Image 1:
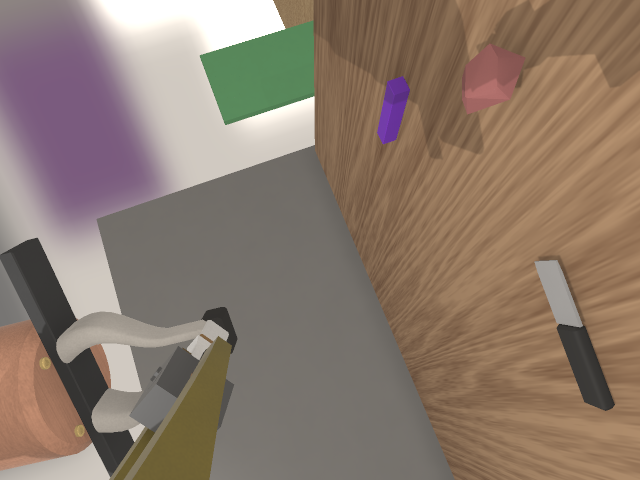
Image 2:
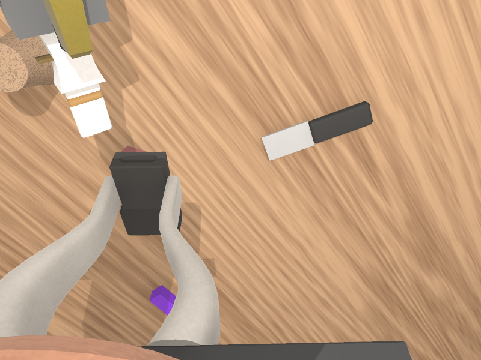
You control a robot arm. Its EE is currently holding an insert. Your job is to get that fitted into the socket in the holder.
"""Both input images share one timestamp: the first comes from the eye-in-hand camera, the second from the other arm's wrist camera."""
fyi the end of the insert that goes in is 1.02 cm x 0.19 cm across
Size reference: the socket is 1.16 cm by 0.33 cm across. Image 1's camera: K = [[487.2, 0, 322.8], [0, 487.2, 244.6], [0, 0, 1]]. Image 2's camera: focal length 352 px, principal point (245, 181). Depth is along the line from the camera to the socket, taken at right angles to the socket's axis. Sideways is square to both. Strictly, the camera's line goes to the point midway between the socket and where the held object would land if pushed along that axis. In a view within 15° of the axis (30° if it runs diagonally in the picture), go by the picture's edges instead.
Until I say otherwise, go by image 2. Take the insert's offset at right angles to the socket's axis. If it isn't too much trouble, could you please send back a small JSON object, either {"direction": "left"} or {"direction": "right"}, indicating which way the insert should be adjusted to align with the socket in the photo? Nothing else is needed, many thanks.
{"direction": "right"}

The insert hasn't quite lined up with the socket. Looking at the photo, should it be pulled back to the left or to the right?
It should be pulled back to the right.

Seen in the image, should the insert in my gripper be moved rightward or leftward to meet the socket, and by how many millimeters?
Rightward, 9.4 mm

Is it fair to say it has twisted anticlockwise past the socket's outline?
Yes

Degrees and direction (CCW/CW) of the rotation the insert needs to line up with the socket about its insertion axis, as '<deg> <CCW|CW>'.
35.6 CW

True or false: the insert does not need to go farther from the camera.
True

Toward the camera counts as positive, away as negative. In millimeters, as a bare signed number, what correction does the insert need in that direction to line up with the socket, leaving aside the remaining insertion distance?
16.3
